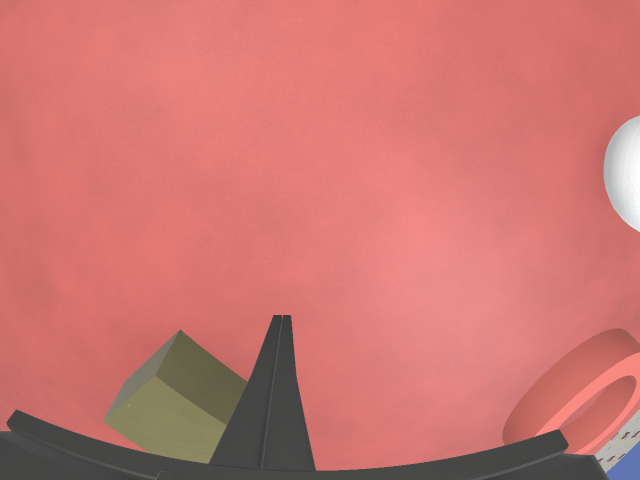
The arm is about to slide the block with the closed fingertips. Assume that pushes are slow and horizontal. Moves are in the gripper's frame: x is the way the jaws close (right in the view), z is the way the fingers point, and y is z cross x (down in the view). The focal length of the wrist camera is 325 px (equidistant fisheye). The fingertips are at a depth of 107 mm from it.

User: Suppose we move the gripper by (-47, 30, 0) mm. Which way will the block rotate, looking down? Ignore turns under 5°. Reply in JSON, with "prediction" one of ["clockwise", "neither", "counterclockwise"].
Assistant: {"prediction": "counterclockwise"}

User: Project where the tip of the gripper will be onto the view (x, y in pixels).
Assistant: (176, 383)

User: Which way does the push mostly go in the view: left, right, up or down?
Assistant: left

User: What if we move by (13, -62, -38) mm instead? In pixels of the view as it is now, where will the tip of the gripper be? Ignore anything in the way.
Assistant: (330, 156)
